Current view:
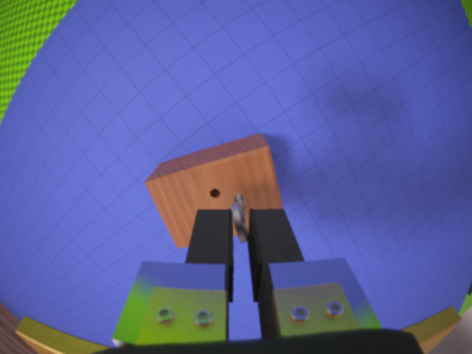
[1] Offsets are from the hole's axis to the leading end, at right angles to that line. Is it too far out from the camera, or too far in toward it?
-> Too far in toward the camera, 1 mm.
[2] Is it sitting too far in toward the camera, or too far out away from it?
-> Too far in toward the camera
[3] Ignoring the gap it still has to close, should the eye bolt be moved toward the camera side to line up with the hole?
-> No
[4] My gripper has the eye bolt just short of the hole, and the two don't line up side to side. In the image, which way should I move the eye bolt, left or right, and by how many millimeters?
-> Left, 12 mm
